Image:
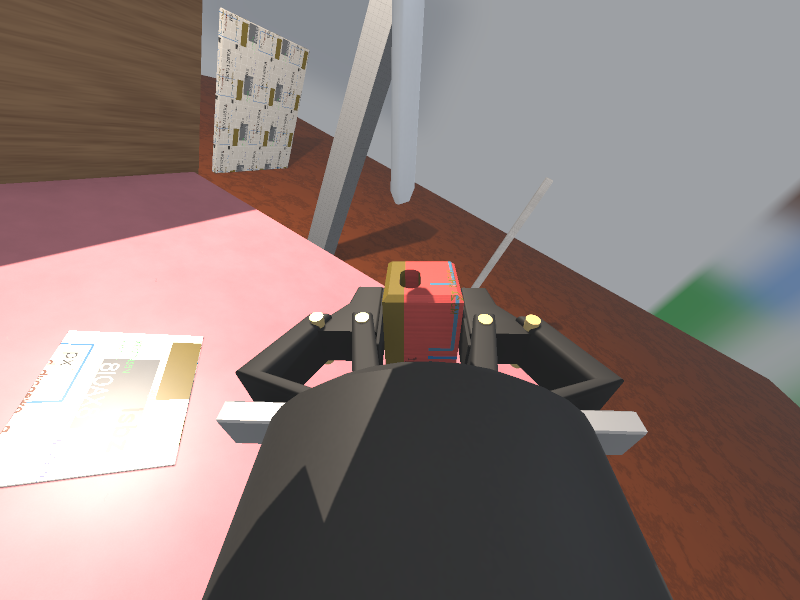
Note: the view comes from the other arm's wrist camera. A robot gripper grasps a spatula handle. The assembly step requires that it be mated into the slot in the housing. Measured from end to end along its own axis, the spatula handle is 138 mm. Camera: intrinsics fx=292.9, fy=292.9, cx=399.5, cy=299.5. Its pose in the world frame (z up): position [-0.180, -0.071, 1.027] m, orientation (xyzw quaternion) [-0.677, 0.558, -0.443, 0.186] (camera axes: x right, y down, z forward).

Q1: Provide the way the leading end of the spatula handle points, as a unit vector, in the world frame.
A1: [0.01, -0.37, -0.93]
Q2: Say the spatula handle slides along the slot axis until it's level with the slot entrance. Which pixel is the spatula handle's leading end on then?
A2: (402, 275)
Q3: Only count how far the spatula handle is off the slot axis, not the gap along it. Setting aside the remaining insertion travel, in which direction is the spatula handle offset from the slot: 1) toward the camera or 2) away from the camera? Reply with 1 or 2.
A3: 2
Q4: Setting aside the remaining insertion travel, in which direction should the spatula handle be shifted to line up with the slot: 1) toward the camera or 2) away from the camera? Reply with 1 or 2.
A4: 1
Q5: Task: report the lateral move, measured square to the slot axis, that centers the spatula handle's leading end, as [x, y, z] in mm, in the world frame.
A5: [-2.6, -2.4, 1.2]
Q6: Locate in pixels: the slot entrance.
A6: (410, 278)
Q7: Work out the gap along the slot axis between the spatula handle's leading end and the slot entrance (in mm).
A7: 27 mm
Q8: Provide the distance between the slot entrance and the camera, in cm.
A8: 10.8 cm
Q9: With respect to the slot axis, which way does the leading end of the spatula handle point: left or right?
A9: Left
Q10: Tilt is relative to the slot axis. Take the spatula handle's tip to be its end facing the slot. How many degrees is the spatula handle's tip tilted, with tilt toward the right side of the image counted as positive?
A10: -2°
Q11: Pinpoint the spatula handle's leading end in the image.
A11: (402, 202)
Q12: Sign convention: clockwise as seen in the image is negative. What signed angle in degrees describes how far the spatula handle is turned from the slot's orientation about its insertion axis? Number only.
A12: -42
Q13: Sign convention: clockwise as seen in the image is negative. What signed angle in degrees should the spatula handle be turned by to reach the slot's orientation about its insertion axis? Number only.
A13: 42
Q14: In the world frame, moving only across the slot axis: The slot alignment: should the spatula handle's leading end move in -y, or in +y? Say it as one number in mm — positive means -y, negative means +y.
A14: +2
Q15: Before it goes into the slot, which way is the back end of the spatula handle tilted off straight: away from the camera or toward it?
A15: The back end is tilted 3° toward the camera.
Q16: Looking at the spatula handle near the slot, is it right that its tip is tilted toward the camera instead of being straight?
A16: No
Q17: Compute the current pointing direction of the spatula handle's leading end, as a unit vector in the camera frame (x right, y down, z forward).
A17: [-0.03, 0.80, 0.60]
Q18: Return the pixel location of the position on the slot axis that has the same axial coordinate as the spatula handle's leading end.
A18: (410, 204)
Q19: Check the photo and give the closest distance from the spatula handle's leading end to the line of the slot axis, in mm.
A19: 4 mm
